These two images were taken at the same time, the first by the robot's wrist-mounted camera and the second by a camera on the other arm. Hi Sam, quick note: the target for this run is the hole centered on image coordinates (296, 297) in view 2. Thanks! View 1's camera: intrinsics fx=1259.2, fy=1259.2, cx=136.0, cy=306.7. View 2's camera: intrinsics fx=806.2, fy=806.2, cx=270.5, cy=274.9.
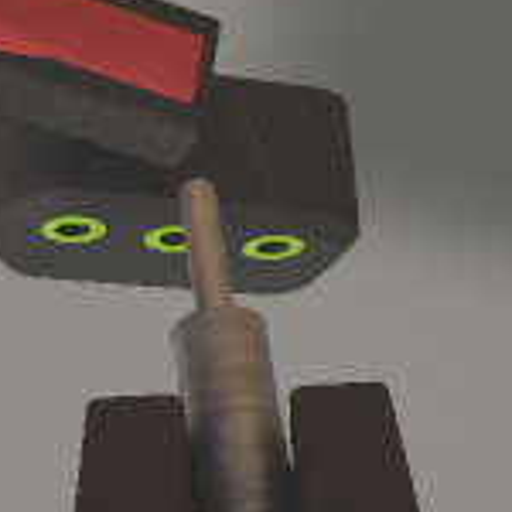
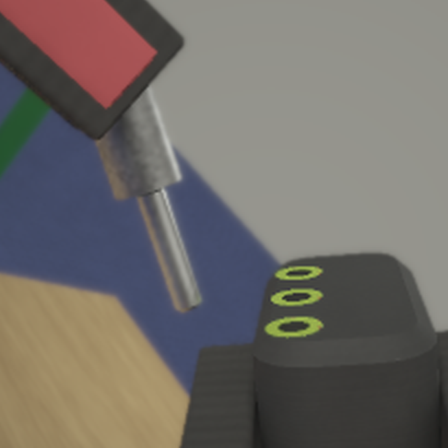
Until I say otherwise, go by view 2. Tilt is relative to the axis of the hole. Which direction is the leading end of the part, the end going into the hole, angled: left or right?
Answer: right
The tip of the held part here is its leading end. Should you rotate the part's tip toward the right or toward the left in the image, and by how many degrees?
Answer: Toward the left, 11°
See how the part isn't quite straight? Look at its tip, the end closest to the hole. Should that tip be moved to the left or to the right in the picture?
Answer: Left
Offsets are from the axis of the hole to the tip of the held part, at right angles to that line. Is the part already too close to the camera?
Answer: Yes
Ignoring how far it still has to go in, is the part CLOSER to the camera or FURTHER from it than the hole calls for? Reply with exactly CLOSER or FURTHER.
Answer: CLOSER
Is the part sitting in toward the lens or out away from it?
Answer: in
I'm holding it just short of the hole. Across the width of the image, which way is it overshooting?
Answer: To the left.
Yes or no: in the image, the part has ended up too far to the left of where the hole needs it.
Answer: Yes
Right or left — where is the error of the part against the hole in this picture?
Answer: Left
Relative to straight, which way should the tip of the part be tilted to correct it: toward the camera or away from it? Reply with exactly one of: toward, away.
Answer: away
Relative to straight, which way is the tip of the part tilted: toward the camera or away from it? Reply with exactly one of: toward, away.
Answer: toward
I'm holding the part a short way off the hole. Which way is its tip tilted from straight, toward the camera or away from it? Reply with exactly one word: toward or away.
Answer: toward
